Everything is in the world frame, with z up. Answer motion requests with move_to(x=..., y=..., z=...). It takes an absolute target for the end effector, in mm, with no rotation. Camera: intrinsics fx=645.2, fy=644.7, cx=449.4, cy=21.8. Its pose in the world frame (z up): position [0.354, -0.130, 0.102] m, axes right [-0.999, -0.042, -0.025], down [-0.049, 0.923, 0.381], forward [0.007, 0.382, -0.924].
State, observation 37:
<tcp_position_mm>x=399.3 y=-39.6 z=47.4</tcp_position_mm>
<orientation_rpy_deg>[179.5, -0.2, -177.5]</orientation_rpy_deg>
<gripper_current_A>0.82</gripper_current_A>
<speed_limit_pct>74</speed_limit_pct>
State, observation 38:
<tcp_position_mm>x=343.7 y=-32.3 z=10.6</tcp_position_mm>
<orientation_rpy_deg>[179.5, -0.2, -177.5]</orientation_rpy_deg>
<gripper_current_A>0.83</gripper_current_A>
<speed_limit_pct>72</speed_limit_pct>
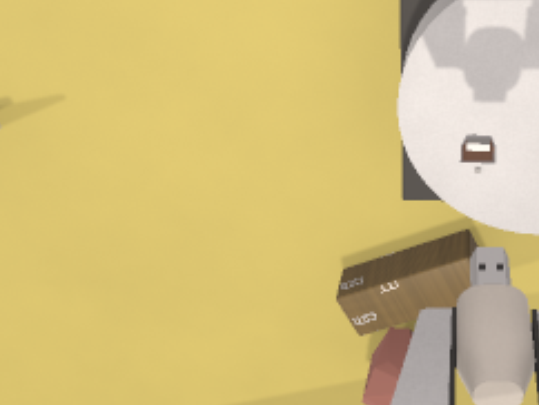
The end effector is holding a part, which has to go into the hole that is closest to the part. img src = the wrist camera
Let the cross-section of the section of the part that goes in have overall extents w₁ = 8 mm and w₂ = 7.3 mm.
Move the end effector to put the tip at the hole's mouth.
move_to(x=345.4, y=-32.4, z=-30.5)

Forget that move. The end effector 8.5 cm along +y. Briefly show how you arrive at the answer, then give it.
Now at x=343.7 y=-32.3 z=10.6
Move by x=0.0 y=85.0 z=0.0
x: 343.7 + 0.0 = 343.7
y: -32.3 + 85.0 = 52.7
z: 10.6 + 0.0 = 10.6
Answer: move_to(x=343.7, y=52.7, z=10.6)
